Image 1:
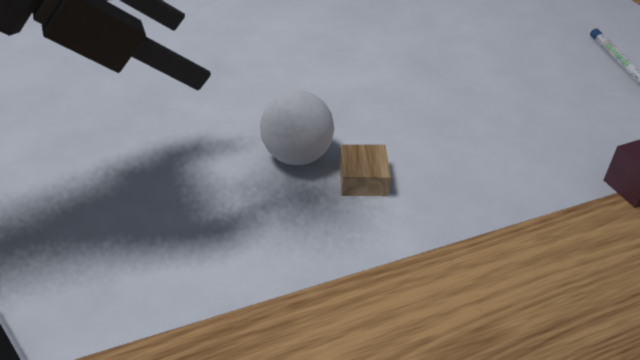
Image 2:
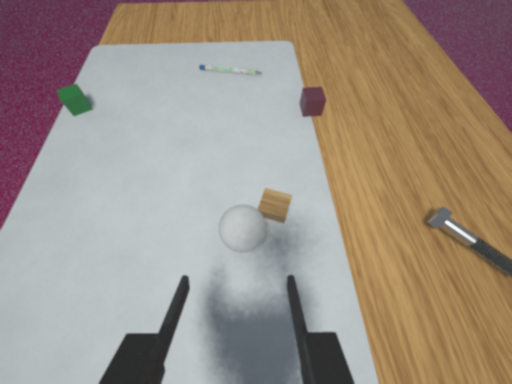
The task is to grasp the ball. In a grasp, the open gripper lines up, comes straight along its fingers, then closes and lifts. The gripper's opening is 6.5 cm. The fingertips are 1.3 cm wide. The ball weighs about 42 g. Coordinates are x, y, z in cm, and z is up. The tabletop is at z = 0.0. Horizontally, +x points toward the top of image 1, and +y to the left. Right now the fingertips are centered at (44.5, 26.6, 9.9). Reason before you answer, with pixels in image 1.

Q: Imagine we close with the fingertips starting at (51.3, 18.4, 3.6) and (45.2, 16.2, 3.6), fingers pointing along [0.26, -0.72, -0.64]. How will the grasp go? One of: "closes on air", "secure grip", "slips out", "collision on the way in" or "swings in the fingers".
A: Open fingertips: (324, 81) and (358, 133)
Their height above the table: 3.6 cm
Way in: clear.
The fingers overlap it by 3.1 cm from their tips.
They meet a corner or a slope.
That's too steep for friction to hold.
Answer: slips out
